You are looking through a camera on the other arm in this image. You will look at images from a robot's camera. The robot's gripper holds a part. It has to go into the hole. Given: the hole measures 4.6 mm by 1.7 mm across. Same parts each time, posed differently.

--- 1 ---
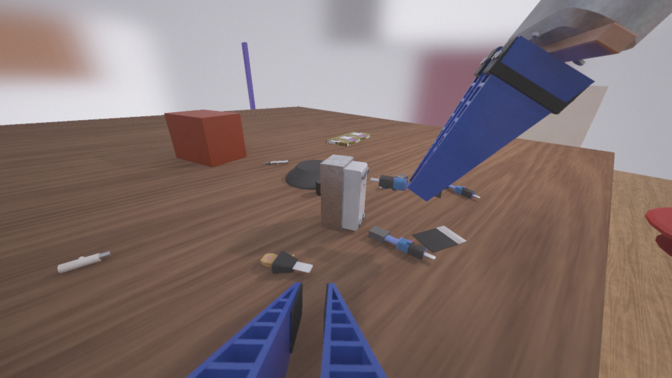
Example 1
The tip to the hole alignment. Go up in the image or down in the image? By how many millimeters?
6.2 mm down
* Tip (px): (370, 179)

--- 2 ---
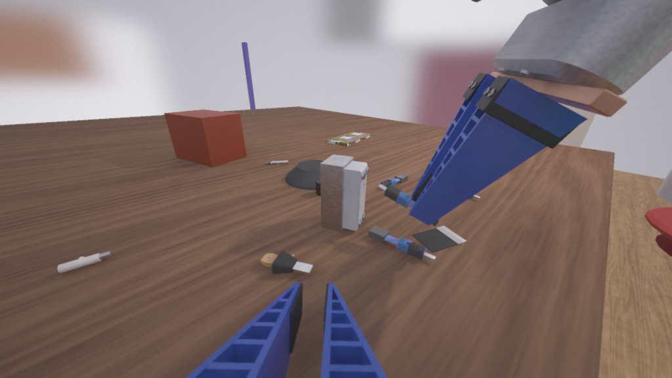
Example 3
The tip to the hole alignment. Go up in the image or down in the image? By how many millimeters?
2.2 mm down
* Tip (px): (379, 185)

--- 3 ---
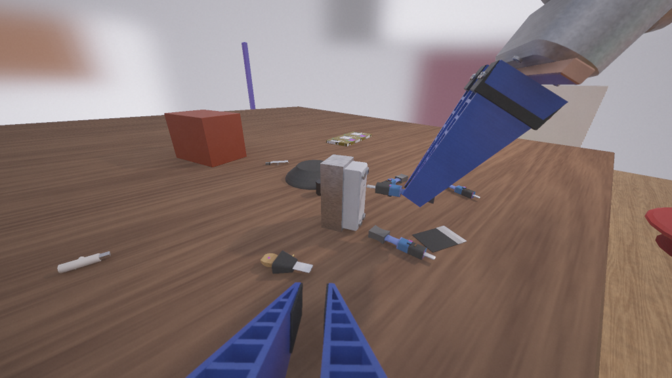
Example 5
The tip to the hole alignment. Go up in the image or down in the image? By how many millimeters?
0.0 mm
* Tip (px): (367, 185)

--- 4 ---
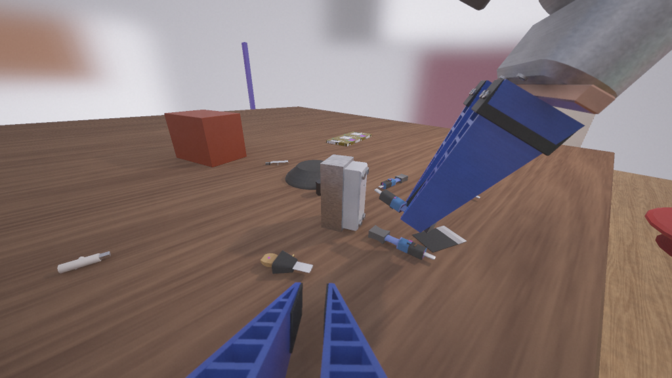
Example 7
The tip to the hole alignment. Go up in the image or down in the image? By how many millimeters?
1.8 mm up
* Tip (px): (375, 189)

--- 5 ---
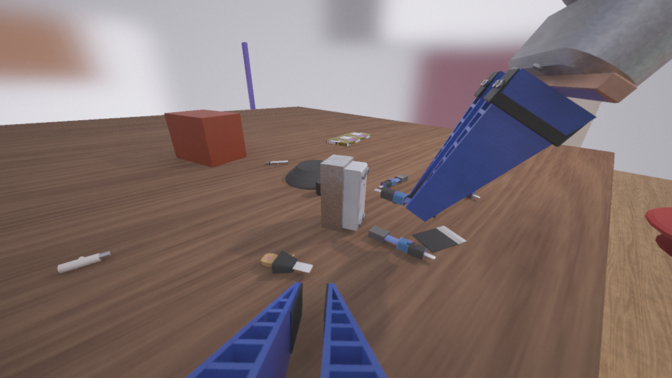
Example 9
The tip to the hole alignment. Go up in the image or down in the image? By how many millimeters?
2.0 mm up
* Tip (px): (375, 189)
